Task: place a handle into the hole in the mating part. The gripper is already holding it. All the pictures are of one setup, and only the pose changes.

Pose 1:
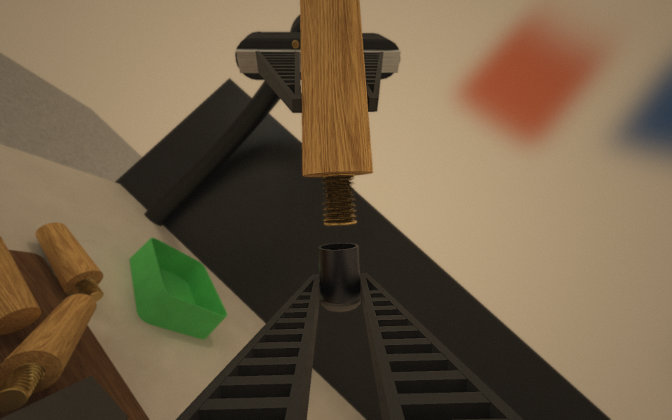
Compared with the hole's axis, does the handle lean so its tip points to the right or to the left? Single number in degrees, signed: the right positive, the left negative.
0
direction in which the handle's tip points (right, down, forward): [0.05, 1.00, 0.05]

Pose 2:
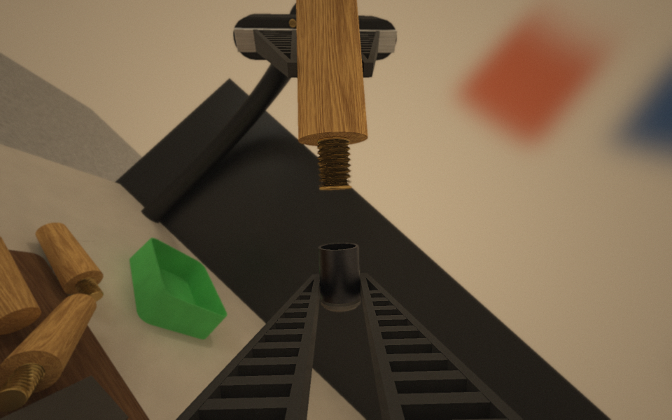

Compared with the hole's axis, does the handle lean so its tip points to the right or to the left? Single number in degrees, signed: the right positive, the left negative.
0
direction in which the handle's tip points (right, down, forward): [0.05, 1.00, 0.05]

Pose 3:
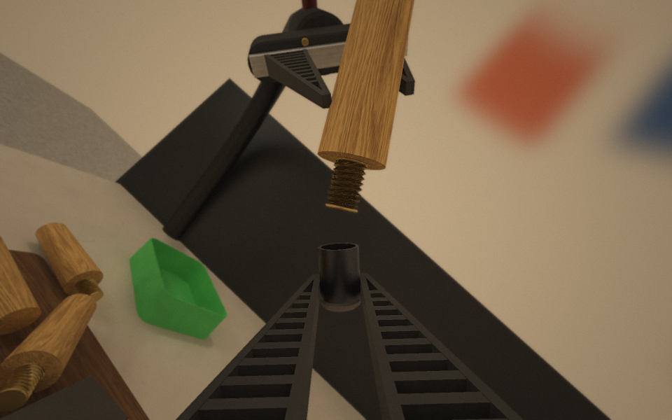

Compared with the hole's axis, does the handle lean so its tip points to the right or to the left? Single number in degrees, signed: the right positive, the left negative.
-15
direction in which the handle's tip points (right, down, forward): [-0.21, 0.98, 0.00]

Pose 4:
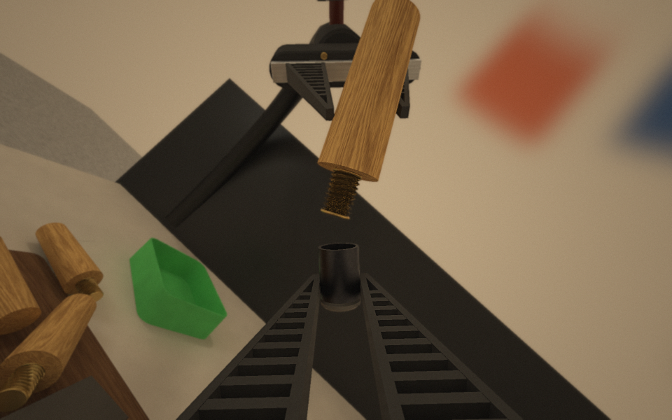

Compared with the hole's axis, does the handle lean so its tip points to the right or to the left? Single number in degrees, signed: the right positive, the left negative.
-19
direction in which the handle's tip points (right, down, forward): [-0.29, 0.96, 0.00]

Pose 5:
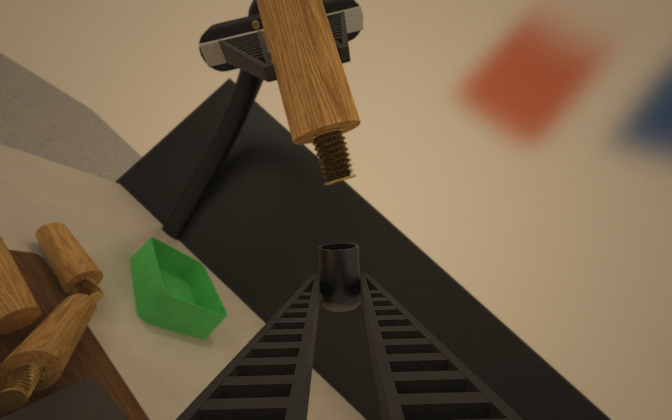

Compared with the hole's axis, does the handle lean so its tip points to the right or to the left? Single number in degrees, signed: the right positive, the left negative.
13
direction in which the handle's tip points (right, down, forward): [0.28, 0.96, 0.08]

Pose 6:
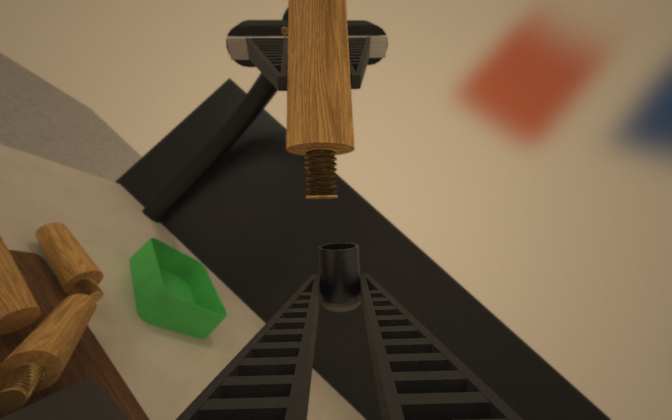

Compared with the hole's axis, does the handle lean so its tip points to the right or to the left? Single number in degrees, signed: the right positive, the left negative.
-2
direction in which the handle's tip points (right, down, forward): [0.02, 1.00, 0.02]

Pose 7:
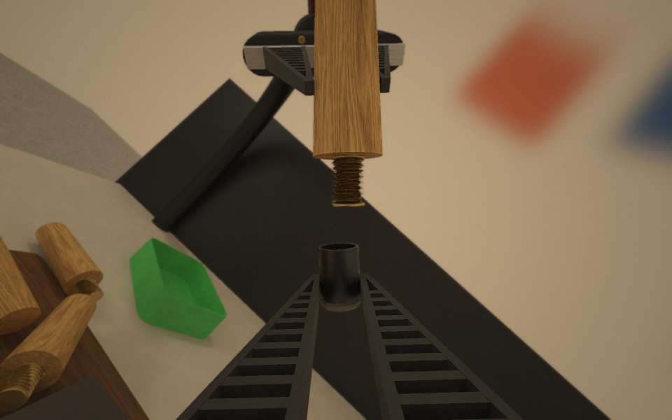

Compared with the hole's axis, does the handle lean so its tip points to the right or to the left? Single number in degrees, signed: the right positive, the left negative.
-2
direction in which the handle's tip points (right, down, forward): [0.02, 1.00, 0.08]

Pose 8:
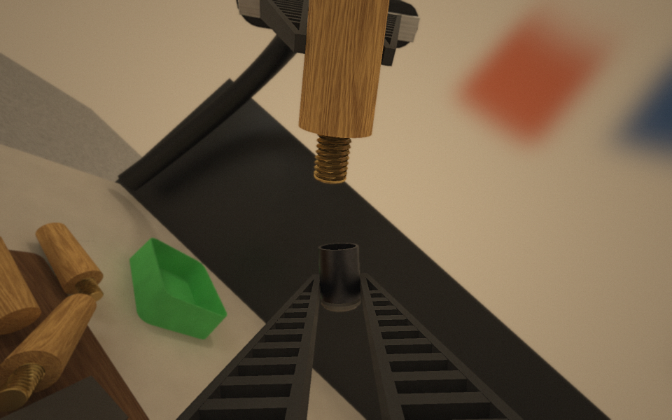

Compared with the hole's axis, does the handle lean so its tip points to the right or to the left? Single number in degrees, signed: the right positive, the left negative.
-9
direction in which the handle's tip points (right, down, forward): [-0.11, 0.89, 0.45]
